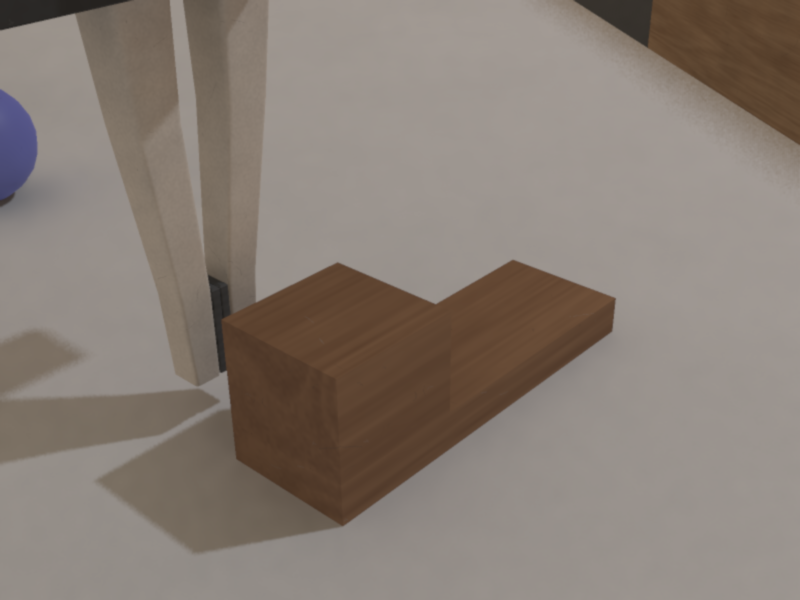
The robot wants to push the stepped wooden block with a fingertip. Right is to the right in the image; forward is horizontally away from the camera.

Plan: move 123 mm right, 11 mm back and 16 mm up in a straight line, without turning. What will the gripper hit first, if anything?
The stepped wooden block
